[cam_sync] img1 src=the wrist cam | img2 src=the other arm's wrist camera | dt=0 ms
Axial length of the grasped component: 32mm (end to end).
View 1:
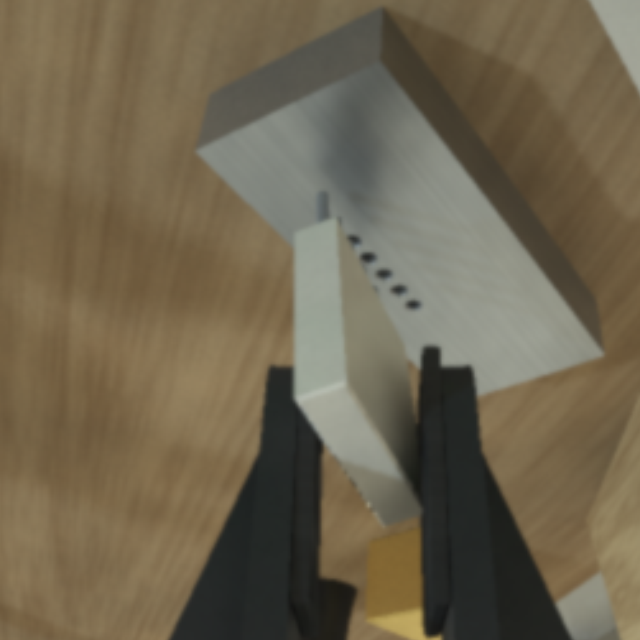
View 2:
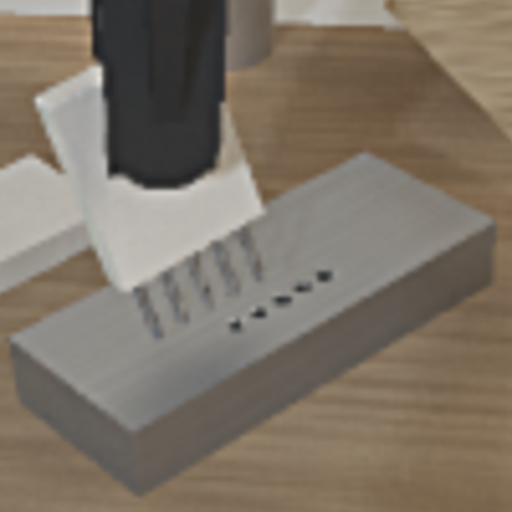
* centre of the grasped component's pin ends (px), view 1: [348, 245]
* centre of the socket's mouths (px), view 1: [384, 275]
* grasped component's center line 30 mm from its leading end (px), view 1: [364, 443]
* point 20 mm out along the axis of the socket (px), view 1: [379, 418]
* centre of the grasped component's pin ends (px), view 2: [209, 307]
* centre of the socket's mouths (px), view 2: [281, 299]
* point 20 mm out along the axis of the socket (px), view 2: [276, 155]
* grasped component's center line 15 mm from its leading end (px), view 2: [168, 198]
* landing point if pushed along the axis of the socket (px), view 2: [211, 329]
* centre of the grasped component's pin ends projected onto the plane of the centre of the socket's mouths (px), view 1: [349, 224]

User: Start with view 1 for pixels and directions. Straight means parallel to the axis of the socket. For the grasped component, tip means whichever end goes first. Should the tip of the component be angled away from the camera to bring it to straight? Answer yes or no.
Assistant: no

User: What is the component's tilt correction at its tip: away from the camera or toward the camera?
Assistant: The tip needs 14° toward the camera.

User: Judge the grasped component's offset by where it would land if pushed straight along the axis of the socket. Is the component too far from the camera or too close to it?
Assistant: Too close to the camera, by 8.8 mm.

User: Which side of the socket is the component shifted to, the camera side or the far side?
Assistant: The camera side, 8.8 mm.

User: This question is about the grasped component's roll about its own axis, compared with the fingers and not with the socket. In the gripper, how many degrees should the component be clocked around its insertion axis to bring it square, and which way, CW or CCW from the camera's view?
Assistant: 23° CW

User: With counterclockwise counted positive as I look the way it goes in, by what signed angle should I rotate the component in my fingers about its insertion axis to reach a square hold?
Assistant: -23°

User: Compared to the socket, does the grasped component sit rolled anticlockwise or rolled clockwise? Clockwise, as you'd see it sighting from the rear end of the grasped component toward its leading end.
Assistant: clockwise

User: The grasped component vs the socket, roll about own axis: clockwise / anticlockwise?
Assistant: clockwise

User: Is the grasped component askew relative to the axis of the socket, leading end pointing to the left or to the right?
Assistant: left

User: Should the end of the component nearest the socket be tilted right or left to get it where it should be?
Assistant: right
